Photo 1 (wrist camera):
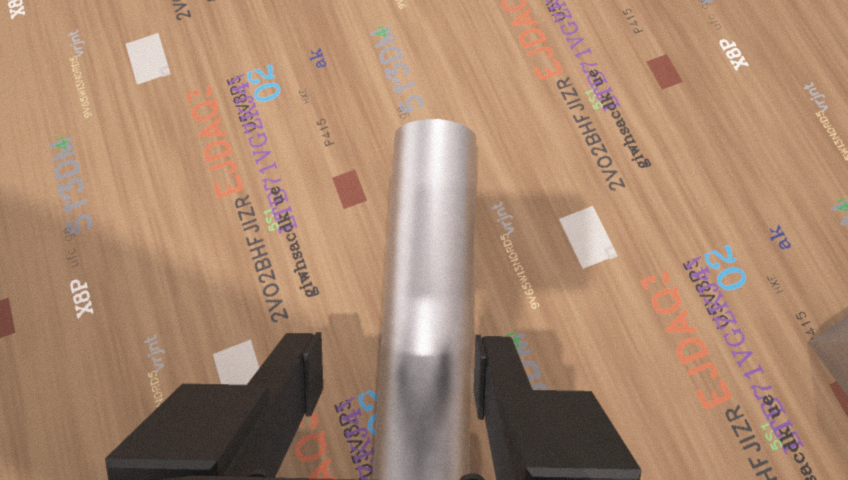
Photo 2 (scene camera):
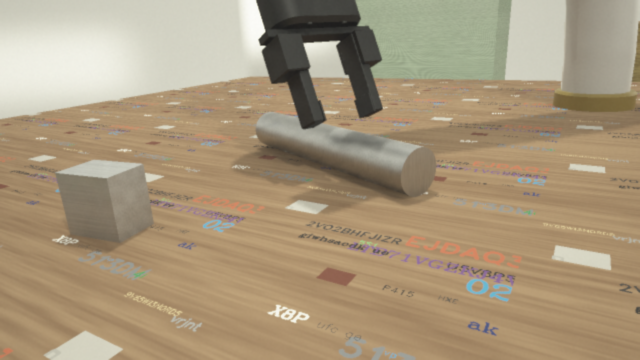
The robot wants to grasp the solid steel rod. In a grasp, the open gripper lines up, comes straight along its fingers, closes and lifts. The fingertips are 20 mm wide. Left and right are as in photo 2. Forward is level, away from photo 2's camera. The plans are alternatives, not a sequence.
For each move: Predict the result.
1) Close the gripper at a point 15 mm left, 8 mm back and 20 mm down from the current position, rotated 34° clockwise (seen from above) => A finger hits the solid steel rod on the way in.
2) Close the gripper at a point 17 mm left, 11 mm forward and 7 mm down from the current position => It slips out of the fingers as they lift.
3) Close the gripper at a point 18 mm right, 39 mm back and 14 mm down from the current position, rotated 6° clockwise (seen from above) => It slips out of the fingers as they lift.
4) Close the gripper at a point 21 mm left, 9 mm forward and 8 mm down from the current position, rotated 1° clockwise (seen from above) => It slips out of the fingers as they lift.
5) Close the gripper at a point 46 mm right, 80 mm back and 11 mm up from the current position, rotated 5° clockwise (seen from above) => The fingers miss it, and close on air.
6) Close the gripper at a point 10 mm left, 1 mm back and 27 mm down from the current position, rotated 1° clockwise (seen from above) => It's held firmly, and lifts cleanly.
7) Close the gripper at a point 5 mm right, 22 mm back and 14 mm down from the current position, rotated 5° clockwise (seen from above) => It slips out of the fingers as they lift.
